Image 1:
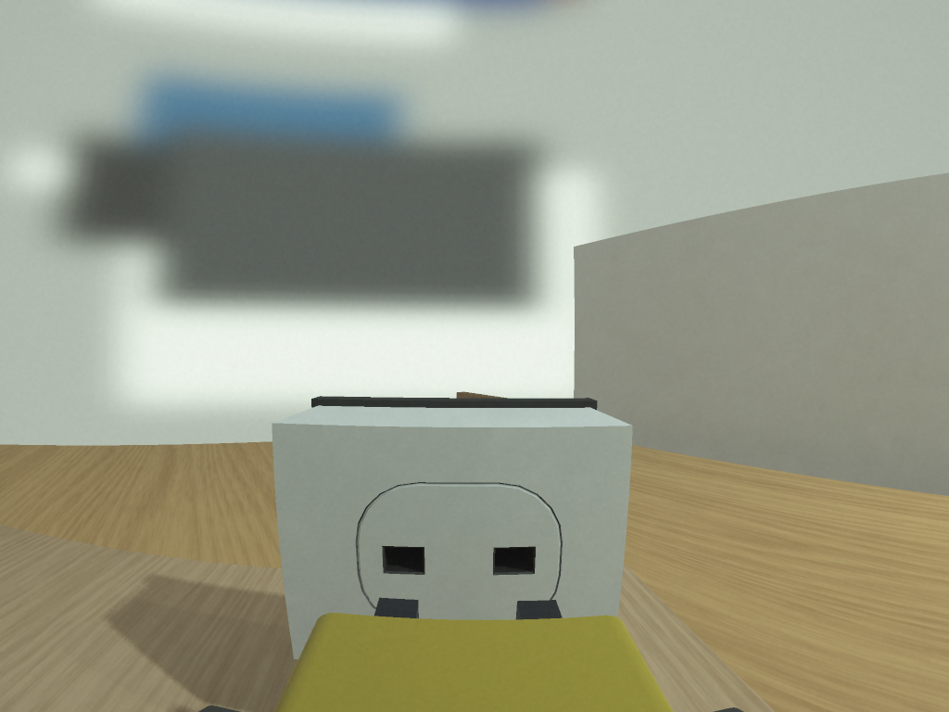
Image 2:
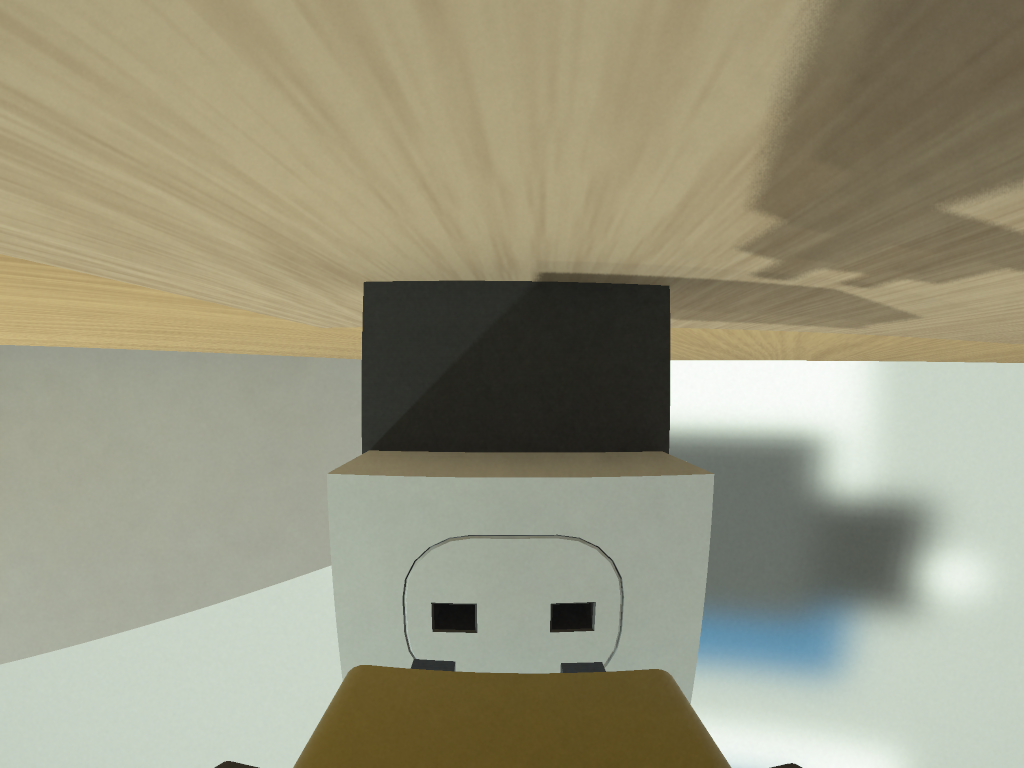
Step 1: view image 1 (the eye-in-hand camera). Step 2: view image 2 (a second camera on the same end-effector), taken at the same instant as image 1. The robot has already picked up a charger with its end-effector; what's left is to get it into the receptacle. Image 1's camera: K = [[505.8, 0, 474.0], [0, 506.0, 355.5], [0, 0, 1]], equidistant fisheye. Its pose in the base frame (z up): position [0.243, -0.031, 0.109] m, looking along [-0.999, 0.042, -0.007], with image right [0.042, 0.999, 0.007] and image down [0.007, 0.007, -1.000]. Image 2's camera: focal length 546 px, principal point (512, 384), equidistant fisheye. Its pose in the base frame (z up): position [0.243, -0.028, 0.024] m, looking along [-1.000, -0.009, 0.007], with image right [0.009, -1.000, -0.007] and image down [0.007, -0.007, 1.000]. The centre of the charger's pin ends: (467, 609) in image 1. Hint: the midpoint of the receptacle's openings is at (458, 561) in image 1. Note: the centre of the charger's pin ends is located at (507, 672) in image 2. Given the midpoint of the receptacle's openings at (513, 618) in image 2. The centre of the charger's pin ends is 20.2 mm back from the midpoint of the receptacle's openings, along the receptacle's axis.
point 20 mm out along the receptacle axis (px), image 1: (458, 609)
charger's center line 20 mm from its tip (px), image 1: (470, 687)
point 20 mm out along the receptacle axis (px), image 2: (517, 672)
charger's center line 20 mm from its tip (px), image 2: (510, 747)
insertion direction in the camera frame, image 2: [-0.03, -0.01, 1.00]
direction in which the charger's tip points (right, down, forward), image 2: [-0.02, 0.04, 1.00]
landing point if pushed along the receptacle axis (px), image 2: (505, 618)
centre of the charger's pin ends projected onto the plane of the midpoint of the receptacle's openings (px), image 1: (466, 561)

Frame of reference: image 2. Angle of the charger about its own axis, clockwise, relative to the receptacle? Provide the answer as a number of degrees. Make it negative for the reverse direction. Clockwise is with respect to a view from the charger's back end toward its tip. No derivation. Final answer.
1

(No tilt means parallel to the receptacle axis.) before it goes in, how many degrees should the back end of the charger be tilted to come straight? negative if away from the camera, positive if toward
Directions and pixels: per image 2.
-3°

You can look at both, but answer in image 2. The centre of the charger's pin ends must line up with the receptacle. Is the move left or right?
right

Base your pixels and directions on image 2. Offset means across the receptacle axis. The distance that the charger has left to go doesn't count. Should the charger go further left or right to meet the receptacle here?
right

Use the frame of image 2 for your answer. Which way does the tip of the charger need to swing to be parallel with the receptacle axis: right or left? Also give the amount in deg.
0°

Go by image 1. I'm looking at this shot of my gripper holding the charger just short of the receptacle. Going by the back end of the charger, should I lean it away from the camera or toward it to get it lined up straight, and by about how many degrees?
Toward the camera, 3°
